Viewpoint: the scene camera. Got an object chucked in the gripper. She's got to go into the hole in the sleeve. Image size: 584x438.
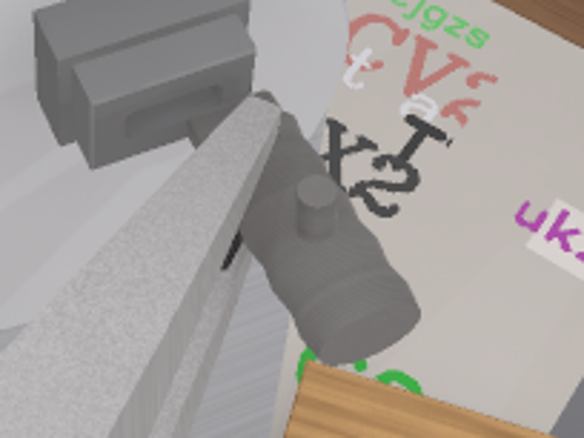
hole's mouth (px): (173, 111)
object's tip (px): (228, 113)
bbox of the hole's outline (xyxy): [124, 85, 222, 138]
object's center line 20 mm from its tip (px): (295, 218)
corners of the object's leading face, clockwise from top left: (187, 116), (267, 88), (268, 109), (188, 137)
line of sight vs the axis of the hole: 58 degrees
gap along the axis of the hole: 0.13 cm
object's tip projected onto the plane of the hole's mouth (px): (224, 105)
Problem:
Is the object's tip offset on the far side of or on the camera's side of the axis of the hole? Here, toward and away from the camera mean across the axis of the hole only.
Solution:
far side
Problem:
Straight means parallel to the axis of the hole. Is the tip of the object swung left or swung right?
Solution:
It's swung left.
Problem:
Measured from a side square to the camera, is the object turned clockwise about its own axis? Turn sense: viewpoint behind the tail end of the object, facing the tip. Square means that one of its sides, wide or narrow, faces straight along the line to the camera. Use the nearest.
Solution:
yes
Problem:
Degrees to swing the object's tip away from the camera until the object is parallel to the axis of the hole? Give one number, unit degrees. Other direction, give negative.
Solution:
-8
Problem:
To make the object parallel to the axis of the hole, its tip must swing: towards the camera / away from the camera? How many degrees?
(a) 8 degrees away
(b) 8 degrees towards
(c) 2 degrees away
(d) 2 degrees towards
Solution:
b
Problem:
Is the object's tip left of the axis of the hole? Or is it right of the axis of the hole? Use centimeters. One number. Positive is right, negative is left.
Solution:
0.63
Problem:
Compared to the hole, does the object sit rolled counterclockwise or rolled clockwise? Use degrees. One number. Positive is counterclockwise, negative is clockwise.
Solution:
1
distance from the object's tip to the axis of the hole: 0.80 cm
